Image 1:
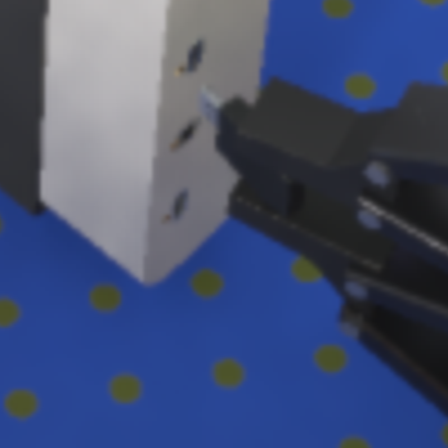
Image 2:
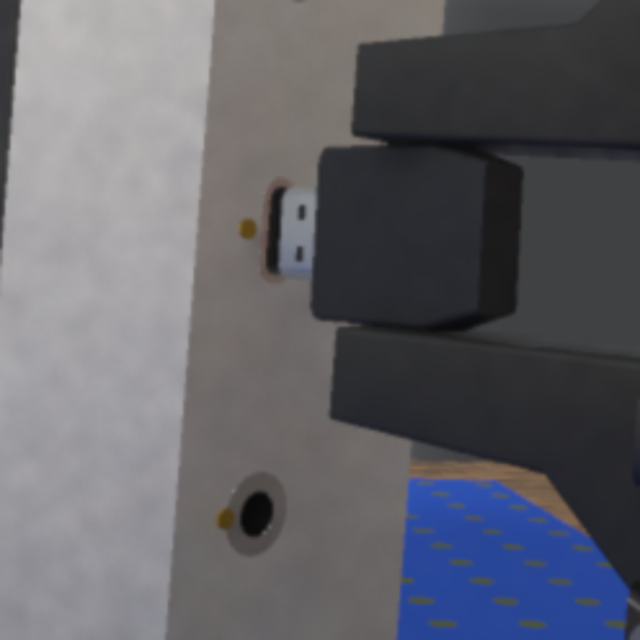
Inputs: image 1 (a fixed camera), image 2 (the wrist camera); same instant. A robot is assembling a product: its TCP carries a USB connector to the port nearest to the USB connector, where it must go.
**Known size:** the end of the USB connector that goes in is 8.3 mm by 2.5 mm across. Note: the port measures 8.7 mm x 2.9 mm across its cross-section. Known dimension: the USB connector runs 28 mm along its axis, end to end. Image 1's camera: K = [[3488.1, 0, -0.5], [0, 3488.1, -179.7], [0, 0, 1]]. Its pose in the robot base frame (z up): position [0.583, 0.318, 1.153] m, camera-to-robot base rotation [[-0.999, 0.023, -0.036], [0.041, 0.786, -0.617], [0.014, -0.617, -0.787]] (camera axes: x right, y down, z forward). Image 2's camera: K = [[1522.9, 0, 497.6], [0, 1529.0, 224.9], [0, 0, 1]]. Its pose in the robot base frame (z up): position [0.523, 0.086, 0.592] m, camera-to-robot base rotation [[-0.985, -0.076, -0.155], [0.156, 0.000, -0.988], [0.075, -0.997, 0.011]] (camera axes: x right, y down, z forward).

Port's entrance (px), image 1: (195, 55)
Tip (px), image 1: (204, 97)
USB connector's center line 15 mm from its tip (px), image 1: (252, 149)
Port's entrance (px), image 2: (278, 230)
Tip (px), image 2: (290, 233)
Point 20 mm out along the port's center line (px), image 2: (437, 243)
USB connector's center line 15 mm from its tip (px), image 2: (394, 236)
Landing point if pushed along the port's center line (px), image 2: (232, 228)
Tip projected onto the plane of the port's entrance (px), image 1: (174, 74)

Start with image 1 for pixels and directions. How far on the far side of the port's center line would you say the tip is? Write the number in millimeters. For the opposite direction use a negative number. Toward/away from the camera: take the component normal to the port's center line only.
-2.8

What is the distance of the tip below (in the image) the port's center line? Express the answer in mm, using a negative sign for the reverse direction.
5.3

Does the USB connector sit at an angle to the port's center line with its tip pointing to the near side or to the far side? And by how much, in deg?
Far side, 7°

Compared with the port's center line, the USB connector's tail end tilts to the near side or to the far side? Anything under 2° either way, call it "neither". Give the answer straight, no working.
Near side

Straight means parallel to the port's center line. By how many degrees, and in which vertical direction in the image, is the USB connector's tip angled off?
8° up

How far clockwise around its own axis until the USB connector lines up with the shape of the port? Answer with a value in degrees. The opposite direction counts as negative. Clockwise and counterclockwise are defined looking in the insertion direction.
0

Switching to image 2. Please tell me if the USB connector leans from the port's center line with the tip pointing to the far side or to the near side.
Far side

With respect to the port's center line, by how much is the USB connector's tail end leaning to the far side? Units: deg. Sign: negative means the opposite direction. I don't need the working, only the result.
-10
